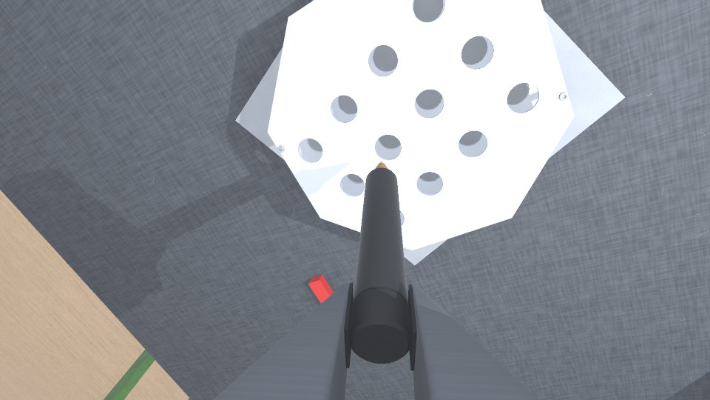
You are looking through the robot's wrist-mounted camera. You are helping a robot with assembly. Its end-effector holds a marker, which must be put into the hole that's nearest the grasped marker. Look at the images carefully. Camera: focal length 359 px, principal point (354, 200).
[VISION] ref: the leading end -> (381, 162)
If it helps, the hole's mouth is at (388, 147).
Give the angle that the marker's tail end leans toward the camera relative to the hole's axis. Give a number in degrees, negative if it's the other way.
1.3

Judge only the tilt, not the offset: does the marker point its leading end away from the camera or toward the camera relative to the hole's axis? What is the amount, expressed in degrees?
Away, 1.3°

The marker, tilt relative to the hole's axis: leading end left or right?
Left
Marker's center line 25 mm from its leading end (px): (381, 177)
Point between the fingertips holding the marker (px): (380, 302)
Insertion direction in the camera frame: [0.17, -0.45, 0.88]
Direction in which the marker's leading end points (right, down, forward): [0.07, -0.45, 0.89]
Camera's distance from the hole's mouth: 26.3 cm
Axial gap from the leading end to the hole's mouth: 28.4 mm
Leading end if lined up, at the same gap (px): (384, 161)
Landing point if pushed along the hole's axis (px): (385, 148)
